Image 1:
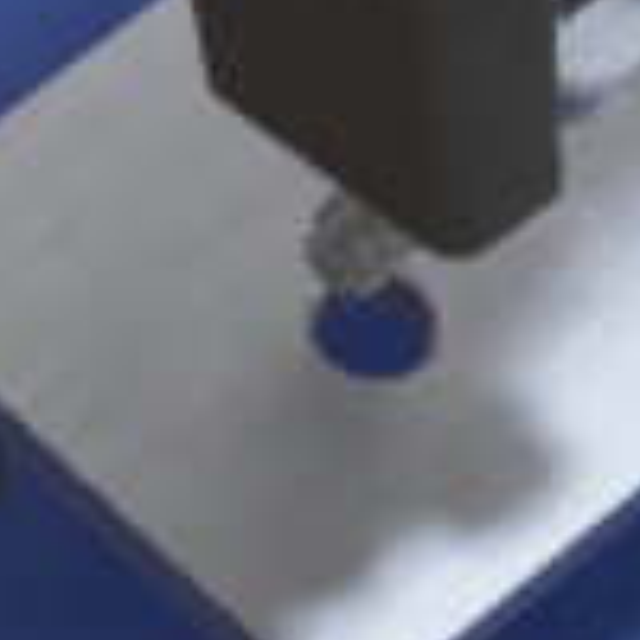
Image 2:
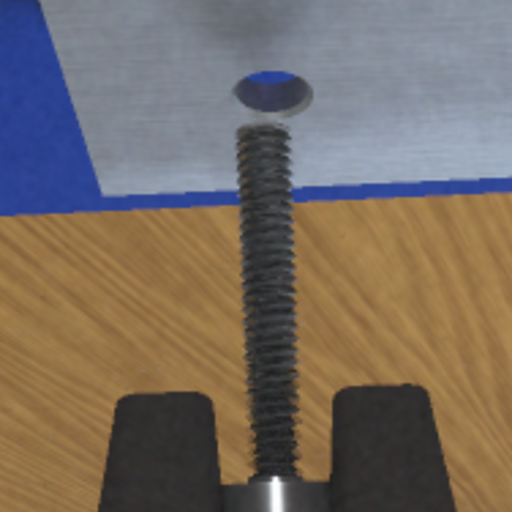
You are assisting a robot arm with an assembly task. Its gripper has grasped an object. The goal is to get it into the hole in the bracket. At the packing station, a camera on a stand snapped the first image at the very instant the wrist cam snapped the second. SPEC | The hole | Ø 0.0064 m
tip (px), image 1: (347, 251)
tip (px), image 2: (263, 129)
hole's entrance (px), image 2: (271, 96)

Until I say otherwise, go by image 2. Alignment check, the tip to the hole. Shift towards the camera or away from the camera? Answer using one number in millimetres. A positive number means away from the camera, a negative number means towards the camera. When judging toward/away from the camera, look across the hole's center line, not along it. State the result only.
2
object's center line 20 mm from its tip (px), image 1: (476, 108)
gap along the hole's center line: 5 mm
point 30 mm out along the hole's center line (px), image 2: (284, 411)

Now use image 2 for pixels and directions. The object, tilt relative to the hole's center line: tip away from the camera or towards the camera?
towards

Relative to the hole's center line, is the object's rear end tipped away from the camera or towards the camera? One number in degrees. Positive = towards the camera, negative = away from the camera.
-17
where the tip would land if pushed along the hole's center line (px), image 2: (261, 83)
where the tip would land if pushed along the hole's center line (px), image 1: (336, 303)

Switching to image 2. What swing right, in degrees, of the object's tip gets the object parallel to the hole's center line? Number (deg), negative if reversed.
0
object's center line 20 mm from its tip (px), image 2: (271, 360)
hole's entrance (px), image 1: (376, 320)

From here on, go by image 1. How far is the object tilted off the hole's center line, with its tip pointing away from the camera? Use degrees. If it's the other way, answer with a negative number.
11

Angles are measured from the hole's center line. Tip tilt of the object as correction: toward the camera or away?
As correction, the tip should be tilted 11° toward the camera.
